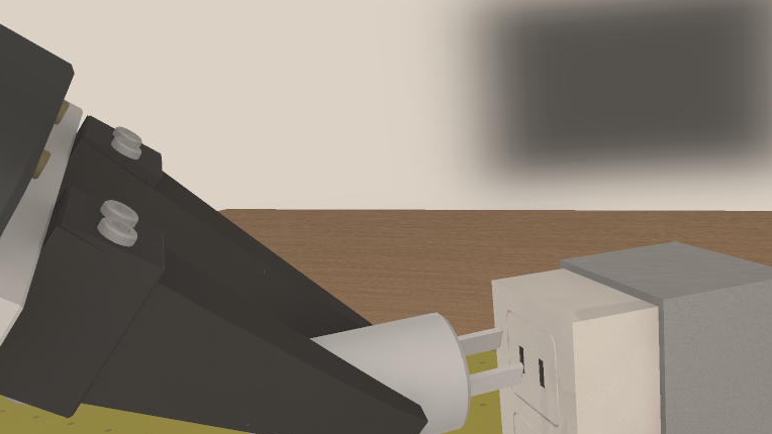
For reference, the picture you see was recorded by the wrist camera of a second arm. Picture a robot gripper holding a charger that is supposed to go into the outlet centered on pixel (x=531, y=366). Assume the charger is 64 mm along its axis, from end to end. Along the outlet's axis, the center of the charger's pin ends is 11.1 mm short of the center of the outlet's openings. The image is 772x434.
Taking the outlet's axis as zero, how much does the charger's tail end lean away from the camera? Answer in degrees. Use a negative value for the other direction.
-1.1

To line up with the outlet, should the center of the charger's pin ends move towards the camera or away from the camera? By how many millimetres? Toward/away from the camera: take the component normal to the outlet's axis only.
away, 16.0 mm

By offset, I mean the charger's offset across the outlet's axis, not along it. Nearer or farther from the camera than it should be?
nearer

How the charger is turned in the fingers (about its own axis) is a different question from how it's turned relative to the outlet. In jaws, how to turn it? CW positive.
-16.0°

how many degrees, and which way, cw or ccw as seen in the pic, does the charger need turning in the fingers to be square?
16.0° ccw

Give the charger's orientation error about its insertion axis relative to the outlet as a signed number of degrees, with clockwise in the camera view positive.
29.2°

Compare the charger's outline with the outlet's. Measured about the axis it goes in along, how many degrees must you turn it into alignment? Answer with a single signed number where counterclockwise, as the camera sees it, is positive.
+29.2 degrees

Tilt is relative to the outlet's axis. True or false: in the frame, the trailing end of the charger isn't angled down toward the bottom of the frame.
False

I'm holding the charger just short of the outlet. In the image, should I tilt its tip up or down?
Down
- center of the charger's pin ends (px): (511,354)
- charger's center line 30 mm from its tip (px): (396,382)
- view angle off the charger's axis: 68.1 degrees
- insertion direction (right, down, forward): [0.93, -0.15, 0.33]
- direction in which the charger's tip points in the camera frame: [0.92, -0.19, 0.35]
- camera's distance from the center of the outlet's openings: 22.3 cm
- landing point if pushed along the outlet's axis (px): (551,346)
